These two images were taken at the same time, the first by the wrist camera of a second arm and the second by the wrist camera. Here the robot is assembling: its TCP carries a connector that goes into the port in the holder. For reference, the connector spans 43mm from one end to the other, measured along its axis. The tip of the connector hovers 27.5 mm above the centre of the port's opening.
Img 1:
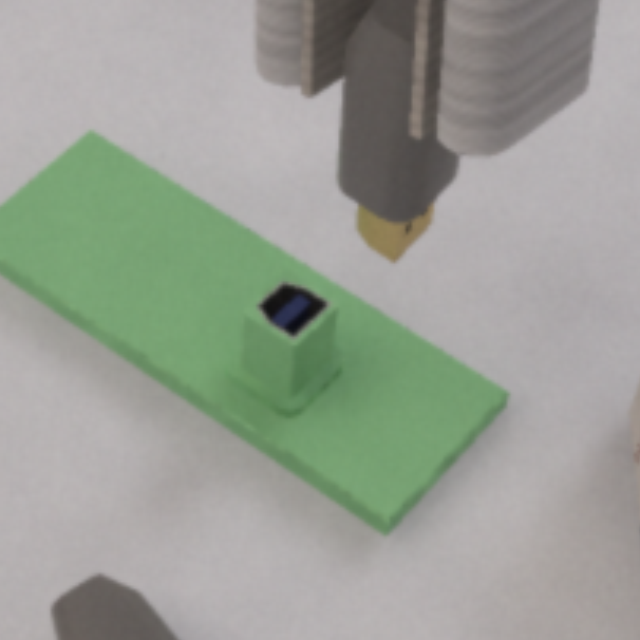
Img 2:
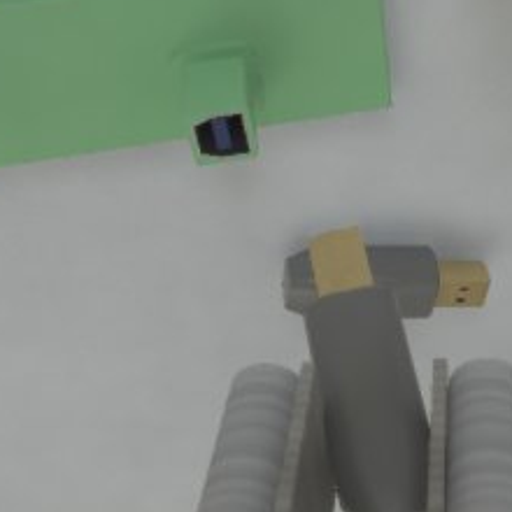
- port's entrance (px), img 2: (221,136)
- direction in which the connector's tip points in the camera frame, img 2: [-0.27, -0.76, 0.59]
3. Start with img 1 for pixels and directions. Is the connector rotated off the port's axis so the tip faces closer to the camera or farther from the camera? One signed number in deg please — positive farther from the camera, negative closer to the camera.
7
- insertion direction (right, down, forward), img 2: [-0.23, -0.69, 0.69]
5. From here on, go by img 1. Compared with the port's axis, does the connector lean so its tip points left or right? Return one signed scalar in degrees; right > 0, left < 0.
1
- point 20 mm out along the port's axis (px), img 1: (299,214)
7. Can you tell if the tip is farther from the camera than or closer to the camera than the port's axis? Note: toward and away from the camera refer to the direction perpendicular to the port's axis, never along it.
closer
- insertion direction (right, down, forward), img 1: [0.00, 0.52, 0.85]
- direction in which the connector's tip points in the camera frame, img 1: [0.04, 0.42, 0.91]
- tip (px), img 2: (335,246)
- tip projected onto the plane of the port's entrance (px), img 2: (314,122)
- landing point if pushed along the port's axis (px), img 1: (370,358)
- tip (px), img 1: (390,230)
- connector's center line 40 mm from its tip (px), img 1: (415,22)
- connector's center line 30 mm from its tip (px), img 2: (378,436)
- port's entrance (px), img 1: (291,307)
